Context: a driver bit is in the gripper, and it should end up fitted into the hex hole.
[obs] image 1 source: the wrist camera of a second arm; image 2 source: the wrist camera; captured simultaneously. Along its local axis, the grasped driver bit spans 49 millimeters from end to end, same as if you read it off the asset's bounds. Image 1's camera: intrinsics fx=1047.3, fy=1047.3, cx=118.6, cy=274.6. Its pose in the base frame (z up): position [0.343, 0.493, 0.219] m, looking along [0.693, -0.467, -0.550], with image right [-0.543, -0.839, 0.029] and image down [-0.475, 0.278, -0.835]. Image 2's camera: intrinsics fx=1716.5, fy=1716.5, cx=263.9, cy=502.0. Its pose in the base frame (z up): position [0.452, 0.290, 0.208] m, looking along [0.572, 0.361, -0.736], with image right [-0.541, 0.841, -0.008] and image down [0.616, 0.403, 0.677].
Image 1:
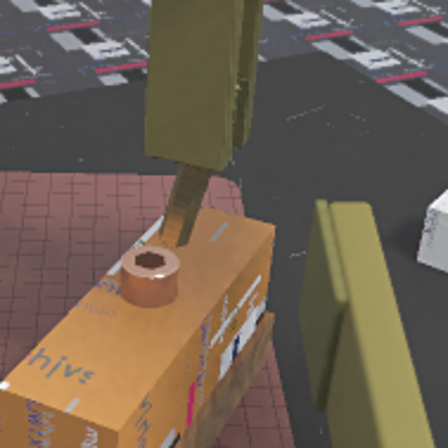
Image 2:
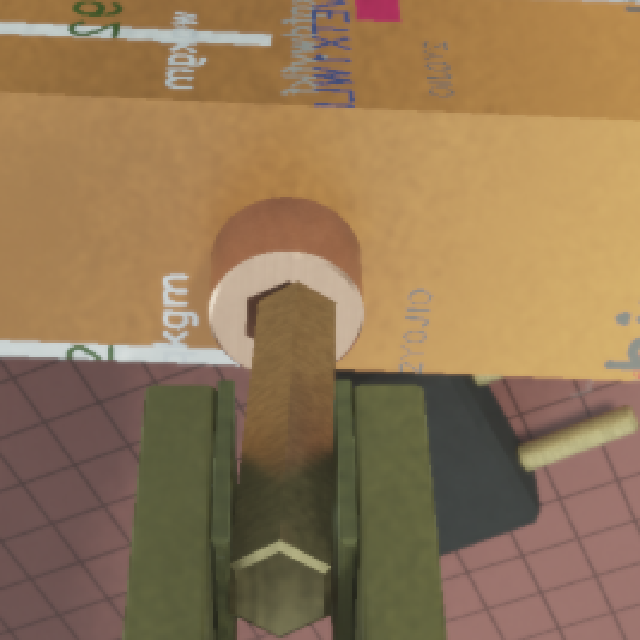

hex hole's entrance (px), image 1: (150, 260)
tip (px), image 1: (172, 240)
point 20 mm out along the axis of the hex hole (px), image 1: (153, 197)
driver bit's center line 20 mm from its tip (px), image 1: (192, 178)
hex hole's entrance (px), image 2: (286, 318)
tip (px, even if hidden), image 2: (297, 319)
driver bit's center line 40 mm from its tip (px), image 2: (283, 533)
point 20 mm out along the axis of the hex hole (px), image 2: (286, 443)
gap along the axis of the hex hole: 9.0 mm
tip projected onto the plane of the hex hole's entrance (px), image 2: (296, 266)
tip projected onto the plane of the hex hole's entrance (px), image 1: (170, 268)

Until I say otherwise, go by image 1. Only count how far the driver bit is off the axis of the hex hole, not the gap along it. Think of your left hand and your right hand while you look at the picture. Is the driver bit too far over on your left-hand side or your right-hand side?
It's too far over on the right-hand side.

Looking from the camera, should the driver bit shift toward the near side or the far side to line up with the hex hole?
Far side

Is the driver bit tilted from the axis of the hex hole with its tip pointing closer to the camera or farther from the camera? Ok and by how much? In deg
farther, 2°

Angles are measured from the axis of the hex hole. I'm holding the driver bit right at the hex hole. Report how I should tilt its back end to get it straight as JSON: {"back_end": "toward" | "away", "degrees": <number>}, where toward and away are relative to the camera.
{"back_end": "away", "degrees": 2}
